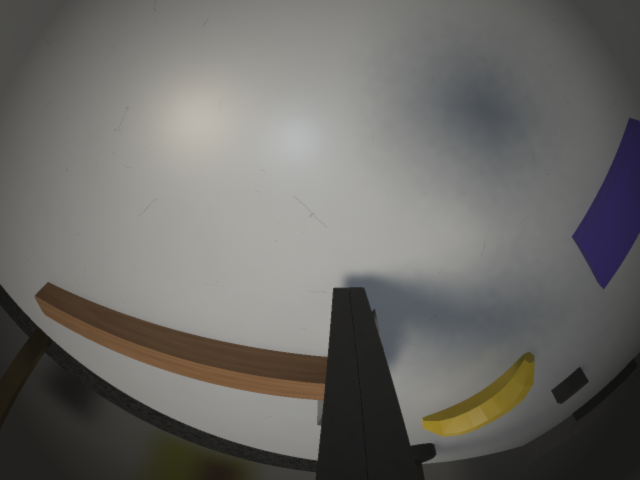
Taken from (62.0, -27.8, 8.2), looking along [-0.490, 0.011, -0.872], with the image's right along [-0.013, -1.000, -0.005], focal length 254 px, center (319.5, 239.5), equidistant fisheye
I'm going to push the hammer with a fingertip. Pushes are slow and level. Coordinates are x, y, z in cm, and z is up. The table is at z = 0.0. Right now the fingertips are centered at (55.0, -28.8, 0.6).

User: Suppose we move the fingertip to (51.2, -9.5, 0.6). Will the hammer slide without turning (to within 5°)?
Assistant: No.

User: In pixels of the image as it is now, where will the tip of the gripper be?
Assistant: (77, 318)

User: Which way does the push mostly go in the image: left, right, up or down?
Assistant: left

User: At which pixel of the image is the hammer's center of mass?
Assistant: (318, 384)

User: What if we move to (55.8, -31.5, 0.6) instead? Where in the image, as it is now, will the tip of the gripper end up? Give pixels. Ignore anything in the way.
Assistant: (414, 280)

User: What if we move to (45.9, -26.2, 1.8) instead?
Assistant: (297, 411)
